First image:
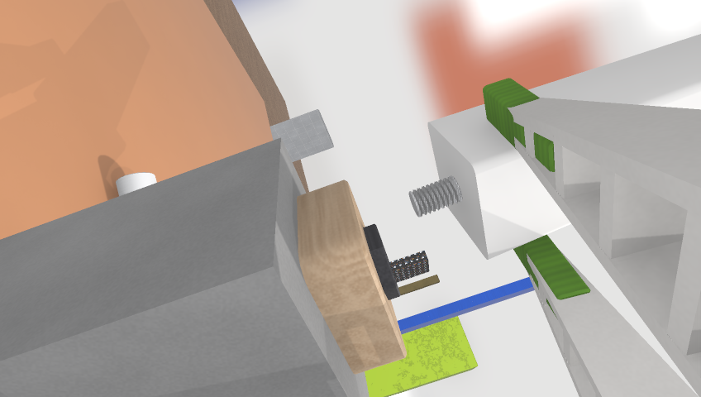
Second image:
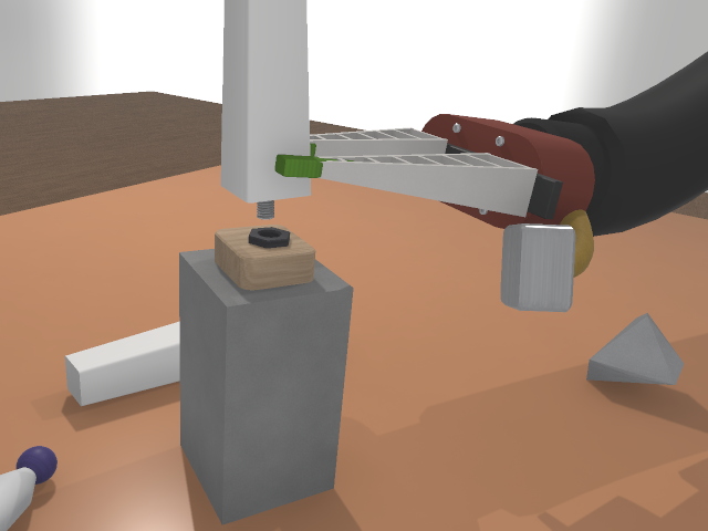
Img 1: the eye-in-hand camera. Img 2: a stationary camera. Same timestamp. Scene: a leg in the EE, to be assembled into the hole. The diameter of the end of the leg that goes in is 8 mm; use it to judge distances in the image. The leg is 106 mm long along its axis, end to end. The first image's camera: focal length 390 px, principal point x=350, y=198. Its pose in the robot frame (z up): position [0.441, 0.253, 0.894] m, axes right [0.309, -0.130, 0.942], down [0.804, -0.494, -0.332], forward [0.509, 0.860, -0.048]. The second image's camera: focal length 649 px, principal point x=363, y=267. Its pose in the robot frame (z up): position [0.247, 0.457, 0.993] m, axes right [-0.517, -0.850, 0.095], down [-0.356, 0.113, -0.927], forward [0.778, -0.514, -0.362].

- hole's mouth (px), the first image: x=388, y=259
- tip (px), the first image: x=413, y=204
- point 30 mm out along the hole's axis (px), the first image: x=493, y=223
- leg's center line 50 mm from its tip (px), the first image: x=584, y=140
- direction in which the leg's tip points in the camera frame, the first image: [-0.94, 0.35, 0.01]
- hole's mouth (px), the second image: x=269, y=233
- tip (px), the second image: x=265, y=217
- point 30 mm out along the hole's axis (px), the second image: x=272, y=170
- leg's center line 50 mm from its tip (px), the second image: x=265, y=103
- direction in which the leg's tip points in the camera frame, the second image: [-0.06, 0.92, 0.38]
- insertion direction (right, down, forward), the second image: [-0.09, 0.93, 0.36]
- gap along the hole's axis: 11.6 mm
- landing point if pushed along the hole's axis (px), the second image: x=264, y=241
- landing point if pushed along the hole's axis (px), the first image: x=373, y=218

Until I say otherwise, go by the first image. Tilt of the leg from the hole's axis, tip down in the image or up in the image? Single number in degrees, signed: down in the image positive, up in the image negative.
1

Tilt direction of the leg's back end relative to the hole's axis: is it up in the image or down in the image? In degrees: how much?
up, 1°

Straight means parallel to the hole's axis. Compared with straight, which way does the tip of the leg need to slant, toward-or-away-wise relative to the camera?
Away from the camera

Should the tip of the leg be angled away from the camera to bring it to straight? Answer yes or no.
yes
